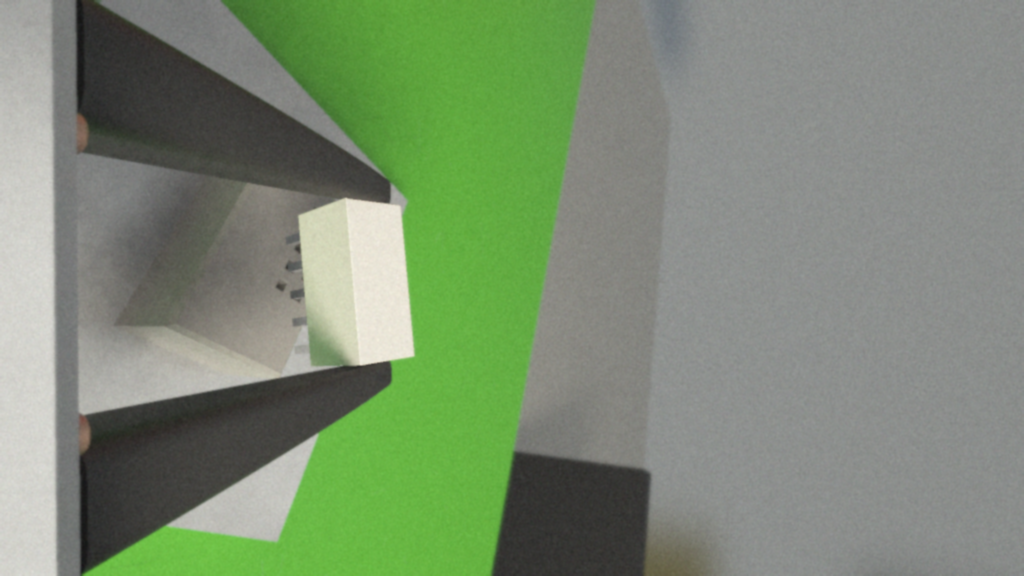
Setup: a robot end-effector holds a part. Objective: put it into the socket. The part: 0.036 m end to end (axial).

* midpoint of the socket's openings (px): (308, 253)
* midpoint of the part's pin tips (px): (306, 294)
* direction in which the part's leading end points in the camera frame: [-0.78, 0.12, 0.61]
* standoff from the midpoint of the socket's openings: 31 mm
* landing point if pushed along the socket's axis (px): (242, 296)
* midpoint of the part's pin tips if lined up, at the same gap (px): (369, 248)
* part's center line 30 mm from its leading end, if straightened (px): (382, 292)

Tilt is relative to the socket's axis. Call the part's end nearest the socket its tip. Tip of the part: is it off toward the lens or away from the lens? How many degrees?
Away from the lens, 9°

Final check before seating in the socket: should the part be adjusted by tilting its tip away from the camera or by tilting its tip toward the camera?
It should be adjusted by tilting its tip 9° toward the camera.

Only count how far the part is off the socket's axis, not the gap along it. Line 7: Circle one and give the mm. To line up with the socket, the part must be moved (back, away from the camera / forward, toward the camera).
Back, away from the camera, 28 mm

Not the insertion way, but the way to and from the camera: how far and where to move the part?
28 mm farther from the camera

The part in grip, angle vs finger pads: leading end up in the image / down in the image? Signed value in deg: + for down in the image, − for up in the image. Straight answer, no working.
7

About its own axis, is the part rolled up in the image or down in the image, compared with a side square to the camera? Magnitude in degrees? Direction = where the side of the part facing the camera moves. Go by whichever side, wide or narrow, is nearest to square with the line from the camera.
up, 8°

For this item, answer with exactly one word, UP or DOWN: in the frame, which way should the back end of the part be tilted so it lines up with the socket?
DOWN

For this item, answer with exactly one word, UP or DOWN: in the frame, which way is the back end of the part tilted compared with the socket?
UP

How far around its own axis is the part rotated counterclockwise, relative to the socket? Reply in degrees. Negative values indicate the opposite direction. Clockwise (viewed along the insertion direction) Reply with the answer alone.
30
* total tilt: 11°
